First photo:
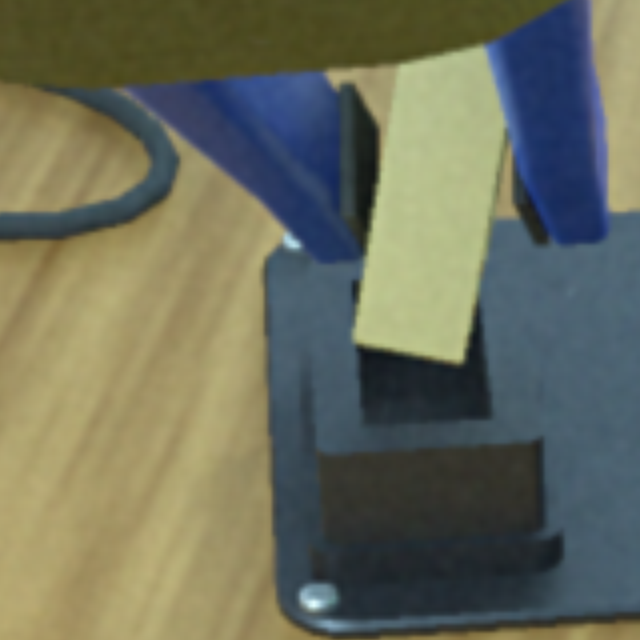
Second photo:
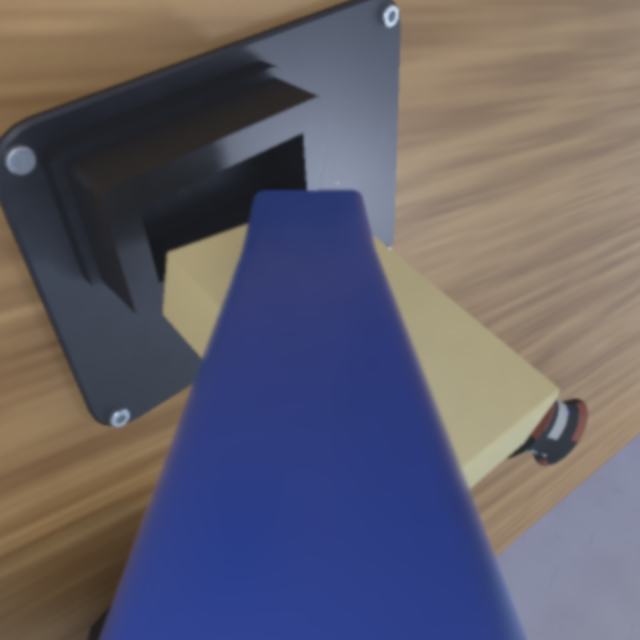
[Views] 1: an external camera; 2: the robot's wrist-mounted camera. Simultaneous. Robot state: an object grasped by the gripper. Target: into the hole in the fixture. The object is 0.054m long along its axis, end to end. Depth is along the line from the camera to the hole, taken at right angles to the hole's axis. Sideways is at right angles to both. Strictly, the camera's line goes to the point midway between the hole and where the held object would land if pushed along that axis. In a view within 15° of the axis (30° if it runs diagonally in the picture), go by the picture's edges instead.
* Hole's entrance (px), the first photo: x=421, y=347
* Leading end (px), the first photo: x=423, y=289
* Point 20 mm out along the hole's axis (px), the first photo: x=412, y=211
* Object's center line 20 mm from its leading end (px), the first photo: x=447, y=150
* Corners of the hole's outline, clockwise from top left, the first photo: x=351, y=279, x=476, y=272, x=494, y=418, x=362, y=427
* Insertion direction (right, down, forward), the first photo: [0.00, 0.80, 0.60]
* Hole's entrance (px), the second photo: x=232, y=206
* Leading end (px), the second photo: x=245, y=250
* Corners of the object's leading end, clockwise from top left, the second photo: x=168, y=252, x=320, y=197, x=306, y=249, x=164, y=307
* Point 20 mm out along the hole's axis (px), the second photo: x=301, y=251
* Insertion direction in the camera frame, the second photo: [-0.65, -0.47, 0.59]
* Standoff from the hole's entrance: 12.2 mm
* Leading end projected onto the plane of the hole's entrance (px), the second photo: x=206, y=222
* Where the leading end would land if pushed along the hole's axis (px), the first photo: x=428, y=372

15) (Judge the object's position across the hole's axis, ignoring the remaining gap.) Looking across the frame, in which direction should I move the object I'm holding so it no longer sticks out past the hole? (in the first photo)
To the left.

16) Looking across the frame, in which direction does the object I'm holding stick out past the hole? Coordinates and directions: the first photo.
To the right.

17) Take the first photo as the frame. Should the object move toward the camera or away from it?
away

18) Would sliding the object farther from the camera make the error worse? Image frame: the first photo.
No

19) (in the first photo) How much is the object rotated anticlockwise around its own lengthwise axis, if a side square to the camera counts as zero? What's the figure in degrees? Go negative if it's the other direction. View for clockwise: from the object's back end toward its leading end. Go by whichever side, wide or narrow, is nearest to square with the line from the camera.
-2

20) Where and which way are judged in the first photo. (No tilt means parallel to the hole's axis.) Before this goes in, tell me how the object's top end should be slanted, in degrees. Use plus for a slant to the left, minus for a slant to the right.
+12°

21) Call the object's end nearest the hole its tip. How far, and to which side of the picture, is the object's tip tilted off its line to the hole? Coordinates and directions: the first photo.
12° to the left

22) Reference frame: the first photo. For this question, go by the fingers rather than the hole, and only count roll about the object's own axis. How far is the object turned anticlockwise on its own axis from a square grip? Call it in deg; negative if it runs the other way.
0

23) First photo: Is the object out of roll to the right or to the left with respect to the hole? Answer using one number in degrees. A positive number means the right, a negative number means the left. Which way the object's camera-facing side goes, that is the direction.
-10

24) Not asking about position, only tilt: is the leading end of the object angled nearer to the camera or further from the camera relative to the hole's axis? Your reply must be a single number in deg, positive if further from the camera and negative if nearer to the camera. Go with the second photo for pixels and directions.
-9

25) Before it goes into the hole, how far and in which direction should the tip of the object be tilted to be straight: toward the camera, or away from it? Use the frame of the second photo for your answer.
9° away from the camera
